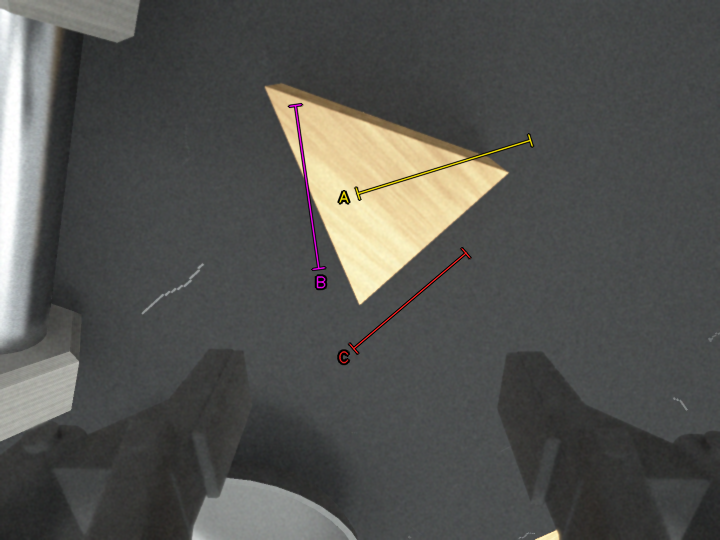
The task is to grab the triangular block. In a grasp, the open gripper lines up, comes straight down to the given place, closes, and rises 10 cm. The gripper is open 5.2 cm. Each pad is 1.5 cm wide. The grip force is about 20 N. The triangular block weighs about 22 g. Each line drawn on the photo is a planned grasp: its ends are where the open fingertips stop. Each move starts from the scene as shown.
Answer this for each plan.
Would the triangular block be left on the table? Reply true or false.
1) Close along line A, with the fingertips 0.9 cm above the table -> true
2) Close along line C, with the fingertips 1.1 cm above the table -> true
